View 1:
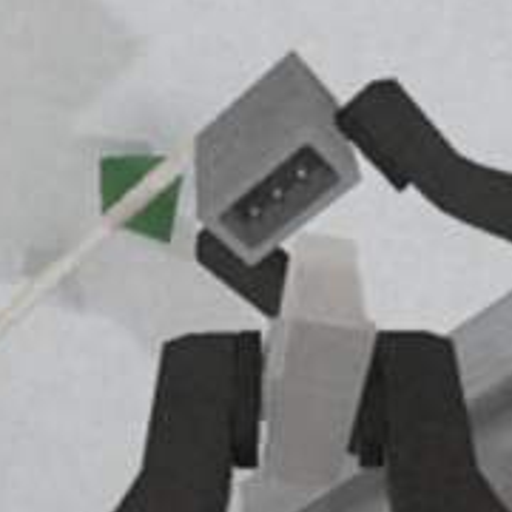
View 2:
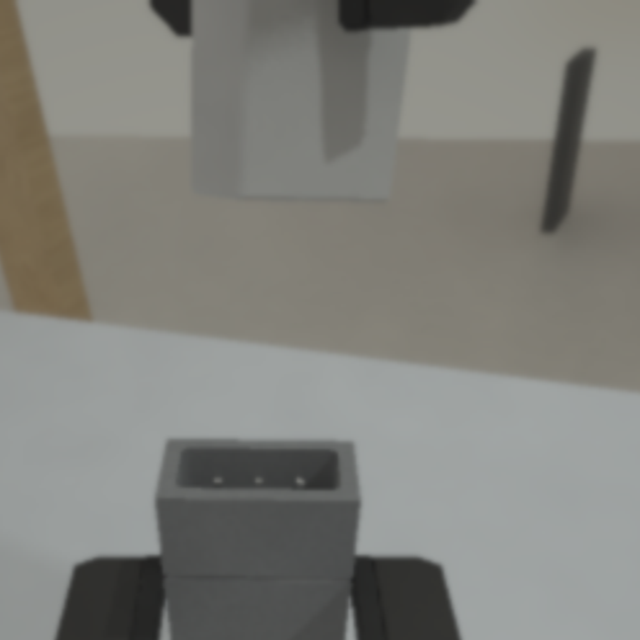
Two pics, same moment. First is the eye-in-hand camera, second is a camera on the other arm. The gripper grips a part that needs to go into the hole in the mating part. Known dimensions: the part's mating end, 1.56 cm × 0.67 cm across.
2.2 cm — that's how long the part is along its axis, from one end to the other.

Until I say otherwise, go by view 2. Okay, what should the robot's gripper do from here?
Tilt the part's rear end 3° to the left and 12° nearer to the camera, pivoting on its leading end. Roll it 39° clockwise, as seen from its rear end. Shift the part 2.7 mm to the left. Then slide it straight in.
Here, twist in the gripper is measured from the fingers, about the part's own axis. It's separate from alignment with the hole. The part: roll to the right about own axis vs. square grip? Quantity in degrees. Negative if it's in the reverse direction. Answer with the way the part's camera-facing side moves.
-11
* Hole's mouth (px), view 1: (278, 199)
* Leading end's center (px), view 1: (312, 299)
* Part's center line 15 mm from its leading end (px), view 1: (314, 370)
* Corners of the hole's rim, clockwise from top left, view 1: (214, 218), (308, 141), (343, 179), (251, 251)
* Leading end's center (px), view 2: (293, 198)
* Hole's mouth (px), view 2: (258, 468)
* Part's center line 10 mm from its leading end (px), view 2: (304, 39)
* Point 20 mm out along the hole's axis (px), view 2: (259, 261)
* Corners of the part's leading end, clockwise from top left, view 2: (187, 192), (336, 196), (392, 202), (240, 200)
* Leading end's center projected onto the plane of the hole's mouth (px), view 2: (285, 466)
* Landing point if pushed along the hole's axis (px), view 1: (292, 185)
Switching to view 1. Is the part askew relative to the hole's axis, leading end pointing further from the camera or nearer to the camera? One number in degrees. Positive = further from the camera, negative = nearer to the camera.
+12
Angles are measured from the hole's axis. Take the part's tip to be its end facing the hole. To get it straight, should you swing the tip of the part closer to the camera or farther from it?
closer
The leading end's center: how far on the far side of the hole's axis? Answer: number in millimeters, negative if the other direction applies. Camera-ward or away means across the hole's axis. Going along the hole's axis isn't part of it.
-1.7
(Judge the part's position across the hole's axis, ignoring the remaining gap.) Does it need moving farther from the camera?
Yes.
